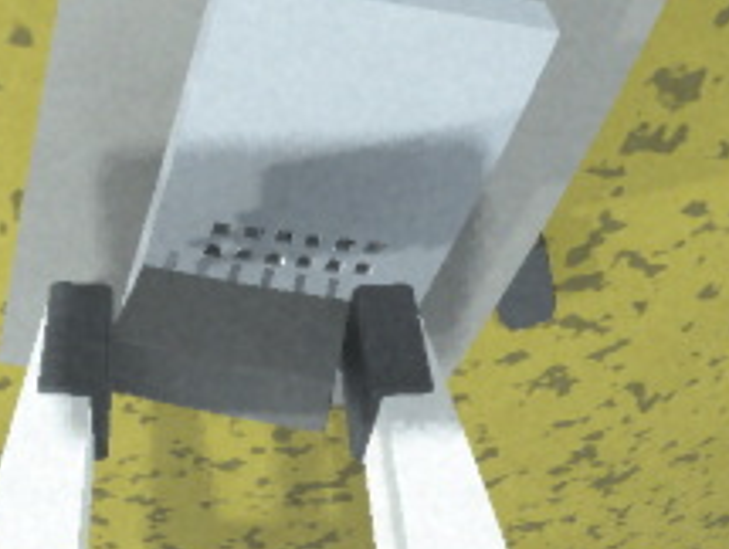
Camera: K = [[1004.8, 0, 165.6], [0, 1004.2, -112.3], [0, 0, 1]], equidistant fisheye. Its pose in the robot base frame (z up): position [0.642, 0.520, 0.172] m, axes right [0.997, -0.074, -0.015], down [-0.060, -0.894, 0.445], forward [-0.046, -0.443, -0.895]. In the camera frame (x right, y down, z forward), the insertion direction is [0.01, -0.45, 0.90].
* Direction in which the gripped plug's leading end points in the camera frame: [0.26, -0.28, 0.93]

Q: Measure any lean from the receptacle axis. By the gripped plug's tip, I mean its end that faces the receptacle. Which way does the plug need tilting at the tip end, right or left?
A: Left

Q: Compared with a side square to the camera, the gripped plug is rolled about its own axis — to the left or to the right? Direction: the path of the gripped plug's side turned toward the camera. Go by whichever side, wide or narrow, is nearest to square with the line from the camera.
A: Left

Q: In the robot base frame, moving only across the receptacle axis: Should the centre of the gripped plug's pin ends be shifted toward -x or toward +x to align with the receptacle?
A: +x
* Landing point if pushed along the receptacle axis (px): (250, 257)
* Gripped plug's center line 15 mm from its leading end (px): (232, 343)

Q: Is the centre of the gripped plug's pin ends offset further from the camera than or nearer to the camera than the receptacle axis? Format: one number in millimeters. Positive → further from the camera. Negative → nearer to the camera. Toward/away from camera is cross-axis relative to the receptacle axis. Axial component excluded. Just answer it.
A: 0.6

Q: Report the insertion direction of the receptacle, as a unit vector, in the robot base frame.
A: [0.00, 0.00, -1.00]
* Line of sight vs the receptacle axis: 48°
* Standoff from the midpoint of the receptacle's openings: 5.2 mm

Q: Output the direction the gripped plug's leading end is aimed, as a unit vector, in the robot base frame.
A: [0.23, -0.18, -0.96]

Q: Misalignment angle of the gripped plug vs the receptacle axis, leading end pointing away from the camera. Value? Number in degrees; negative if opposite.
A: 11

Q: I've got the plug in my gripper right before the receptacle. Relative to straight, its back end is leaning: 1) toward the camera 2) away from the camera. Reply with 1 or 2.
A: 1
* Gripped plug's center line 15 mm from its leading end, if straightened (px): (256, 356)
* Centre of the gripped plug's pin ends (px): (251, 281)

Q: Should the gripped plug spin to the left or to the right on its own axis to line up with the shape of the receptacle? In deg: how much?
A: Right, 11°

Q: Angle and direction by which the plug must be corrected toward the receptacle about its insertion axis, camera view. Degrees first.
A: 11° clockwise
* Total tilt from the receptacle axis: 17°
